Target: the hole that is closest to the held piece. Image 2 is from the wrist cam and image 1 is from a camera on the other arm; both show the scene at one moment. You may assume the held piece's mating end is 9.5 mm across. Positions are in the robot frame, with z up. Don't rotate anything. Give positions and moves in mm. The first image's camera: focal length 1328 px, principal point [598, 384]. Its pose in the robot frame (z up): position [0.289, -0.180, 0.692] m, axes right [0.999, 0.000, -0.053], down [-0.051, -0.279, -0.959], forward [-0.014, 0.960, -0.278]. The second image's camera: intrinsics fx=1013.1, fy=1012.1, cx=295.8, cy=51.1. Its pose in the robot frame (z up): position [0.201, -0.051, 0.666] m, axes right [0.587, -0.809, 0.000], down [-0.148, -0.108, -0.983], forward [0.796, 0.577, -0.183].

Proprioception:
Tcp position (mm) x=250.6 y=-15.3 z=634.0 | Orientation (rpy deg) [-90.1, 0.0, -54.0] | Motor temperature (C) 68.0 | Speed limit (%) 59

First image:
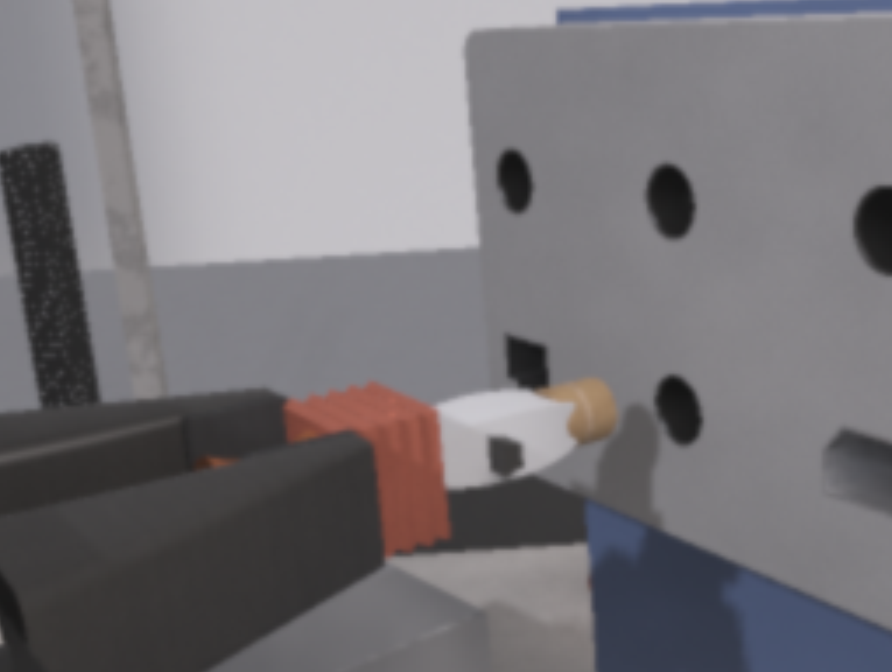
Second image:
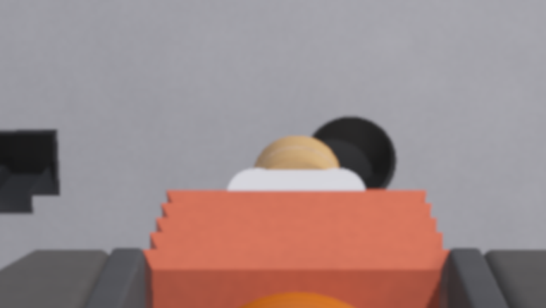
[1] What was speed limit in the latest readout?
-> 59%

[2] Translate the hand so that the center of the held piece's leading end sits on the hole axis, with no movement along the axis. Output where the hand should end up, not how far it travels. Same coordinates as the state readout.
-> x=254.5 y=-20.5 z=632.7
